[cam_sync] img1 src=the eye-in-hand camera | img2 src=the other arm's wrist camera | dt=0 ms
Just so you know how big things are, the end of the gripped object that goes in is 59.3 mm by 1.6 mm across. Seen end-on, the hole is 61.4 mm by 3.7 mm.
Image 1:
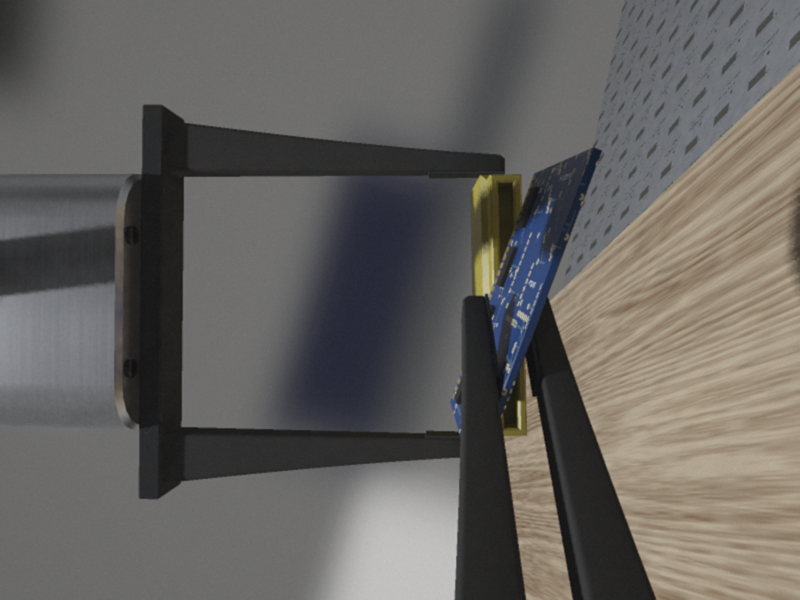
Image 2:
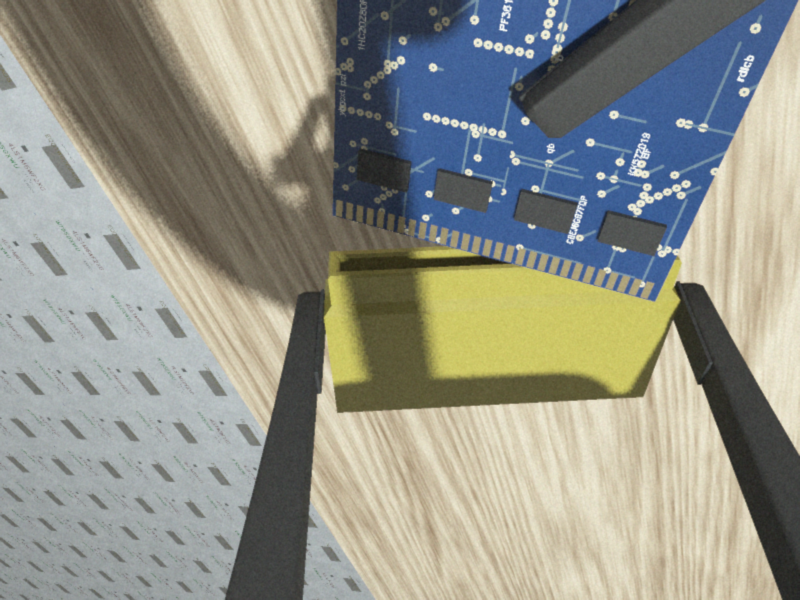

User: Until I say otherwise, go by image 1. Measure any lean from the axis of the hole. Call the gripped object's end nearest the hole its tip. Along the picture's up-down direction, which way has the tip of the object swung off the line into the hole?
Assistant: Upward

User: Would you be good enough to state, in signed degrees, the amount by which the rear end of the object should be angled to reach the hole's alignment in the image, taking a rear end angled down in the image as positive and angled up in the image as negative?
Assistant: -6°

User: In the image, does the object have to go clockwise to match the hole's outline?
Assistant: No.

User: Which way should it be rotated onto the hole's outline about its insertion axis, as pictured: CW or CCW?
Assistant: CCW

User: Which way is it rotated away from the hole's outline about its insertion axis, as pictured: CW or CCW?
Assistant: CW

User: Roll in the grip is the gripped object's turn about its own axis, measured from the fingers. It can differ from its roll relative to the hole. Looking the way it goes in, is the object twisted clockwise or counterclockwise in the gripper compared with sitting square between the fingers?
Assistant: It's twisted clockwise in the gripper.

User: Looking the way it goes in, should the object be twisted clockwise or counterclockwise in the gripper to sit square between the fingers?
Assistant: It should be twisted counterclockwise in the gripper.

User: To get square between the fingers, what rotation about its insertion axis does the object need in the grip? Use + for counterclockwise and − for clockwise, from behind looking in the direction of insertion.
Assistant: 21°

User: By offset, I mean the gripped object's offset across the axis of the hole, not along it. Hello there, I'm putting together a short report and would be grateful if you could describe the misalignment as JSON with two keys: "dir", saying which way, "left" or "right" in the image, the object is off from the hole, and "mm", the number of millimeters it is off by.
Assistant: {"dir": "left", "mm": 4.0}

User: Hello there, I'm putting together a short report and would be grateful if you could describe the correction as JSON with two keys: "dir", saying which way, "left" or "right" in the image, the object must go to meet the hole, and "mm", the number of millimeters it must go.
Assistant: {"dir": "right", "mm": 4.0}

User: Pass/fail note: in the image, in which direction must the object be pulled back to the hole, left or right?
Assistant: Right

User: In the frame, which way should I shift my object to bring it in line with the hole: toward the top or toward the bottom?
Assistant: bottom

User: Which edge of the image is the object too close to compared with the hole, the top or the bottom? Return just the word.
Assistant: top

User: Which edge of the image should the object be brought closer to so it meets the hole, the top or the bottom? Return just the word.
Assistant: bottom
